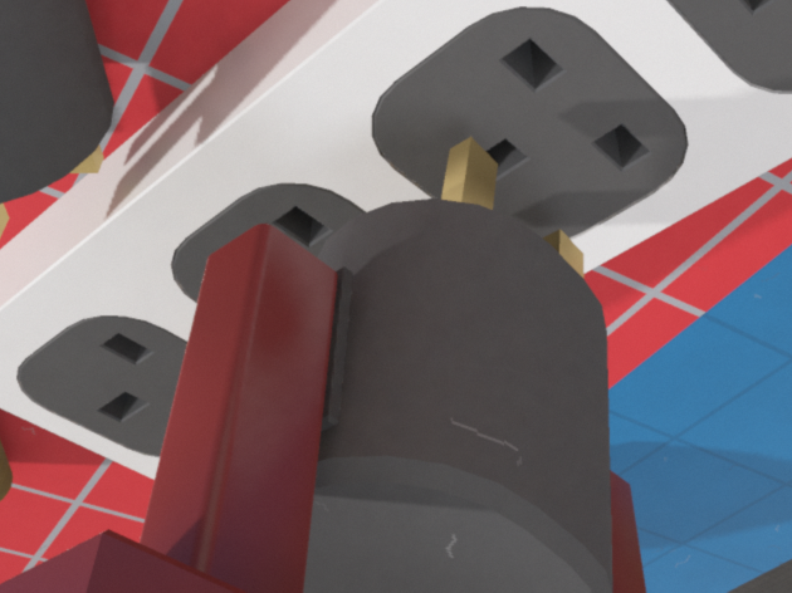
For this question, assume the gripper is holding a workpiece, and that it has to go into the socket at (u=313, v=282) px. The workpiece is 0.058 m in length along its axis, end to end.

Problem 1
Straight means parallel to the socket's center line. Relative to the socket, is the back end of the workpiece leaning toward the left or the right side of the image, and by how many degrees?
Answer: Toward the left side, 7 degrees

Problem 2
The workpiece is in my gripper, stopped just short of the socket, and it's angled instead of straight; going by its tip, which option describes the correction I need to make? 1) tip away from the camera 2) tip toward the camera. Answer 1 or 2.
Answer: 2

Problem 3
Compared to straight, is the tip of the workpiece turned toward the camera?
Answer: No

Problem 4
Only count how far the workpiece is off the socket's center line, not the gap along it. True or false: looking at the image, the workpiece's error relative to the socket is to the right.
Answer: True

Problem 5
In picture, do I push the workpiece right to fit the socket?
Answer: No

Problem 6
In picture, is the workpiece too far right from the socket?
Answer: Yes

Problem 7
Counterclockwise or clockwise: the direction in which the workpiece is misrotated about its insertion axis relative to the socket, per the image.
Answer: clockwise

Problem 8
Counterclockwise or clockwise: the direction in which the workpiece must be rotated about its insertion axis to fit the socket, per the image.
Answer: counterclockwise

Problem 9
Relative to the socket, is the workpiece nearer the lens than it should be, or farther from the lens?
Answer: Nearer
